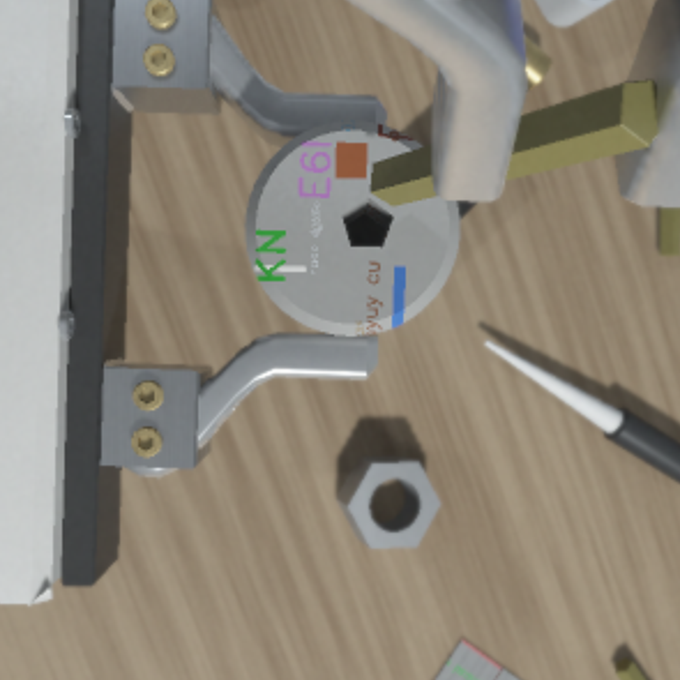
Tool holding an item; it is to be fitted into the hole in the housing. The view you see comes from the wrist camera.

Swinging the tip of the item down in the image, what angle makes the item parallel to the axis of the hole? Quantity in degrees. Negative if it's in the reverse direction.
-1
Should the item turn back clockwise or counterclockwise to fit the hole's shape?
counterclockwise
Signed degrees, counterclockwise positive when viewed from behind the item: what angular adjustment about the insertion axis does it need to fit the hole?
+23
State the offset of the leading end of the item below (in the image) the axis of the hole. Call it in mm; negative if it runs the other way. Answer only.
-5
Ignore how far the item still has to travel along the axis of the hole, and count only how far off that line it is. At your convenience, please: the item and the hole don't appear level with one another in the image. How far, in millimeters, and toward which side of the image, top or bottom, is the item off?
Toward the top, 5 mm
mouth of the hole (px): (367, 224)
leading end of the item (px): (388, 181)
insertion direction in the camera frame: [0.02, -0.02, 1.00]
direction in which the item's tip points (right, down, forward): [-0.47, 0.00, 0.89]
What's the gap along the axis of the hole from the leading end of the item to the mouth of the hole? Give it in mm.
Unclear when looking along the axis: probably 0 to 16 mm. A look from the side would help.
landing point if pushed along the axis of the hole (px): (384, 191)
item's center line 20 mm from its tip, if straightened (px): (396, 157)
